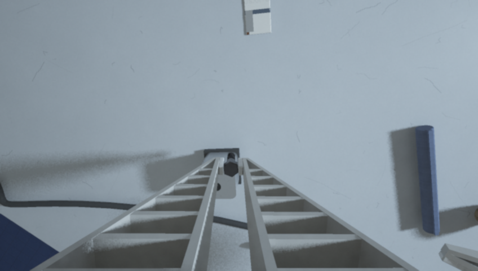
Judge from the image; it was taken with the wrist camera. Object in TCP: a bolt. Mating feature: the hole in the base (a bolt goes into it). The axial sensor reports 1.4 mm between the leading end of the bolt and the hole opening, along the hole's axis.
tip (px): (231, 156)
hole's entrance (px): (216, 186)
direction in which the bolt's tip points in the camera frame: [-0.03, -0.21, 0.98]
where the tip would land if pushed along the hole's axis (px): (231, 155)
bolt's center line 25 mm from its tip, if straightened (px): (226, 173)
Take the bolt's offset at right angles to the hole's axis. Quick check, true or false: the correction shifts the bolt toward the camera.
False
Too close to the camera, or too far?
Too close.
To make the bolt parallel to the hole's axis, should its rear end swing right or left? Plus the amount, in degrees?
left, 4°
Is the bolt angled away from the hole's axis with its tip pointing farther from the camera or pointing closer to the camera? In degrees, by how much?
farther, 7°
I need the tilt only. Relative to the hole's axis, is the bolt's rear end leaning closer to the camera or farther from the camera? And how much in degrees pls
closer, 7°
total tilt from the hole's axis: 8°
